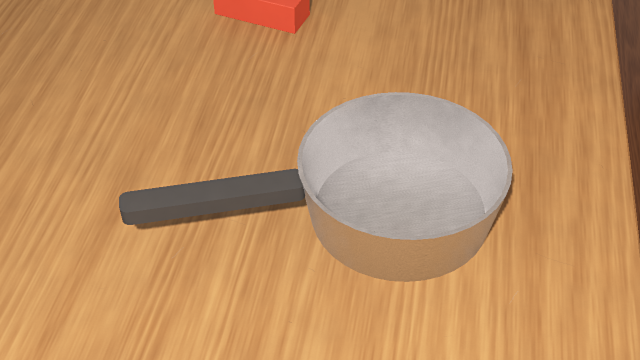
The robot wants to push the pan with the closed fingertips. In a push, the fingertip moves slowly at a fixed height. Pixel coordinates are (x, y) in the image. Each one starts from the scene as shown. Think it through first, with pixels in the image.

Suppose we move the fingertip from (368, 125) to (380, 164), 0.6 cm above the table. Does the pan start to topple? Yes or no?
Center of mass: (391, 195)
The push is 0.6 cm up, and the edge of the base is 7.2 cm past the center of mass.
Tipping takes table friction over about 12.0, and most tables have less.
Answer: No

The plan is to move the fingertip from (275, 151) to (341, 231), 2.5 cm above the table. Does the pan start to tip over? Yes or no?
Center of mass: (391, 195)
The push is 2.5 cm up, and the edge of the base is 7.9 cm past the center of mass.
Tipping takes table friction over about 3.2, and most tables have less.
Answer: No
